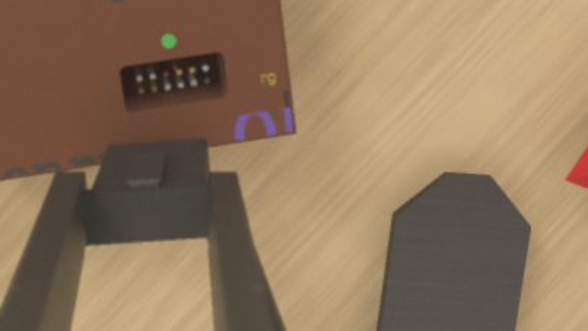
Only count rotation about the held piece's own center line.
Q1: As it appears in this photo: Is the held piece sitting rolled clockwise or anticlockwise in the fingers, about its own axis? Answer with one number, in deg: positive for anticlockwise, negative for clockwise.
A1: +5
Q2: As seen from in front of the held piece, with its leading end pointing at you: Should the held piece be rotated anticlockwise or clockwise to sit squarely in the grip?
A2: anticlockwise
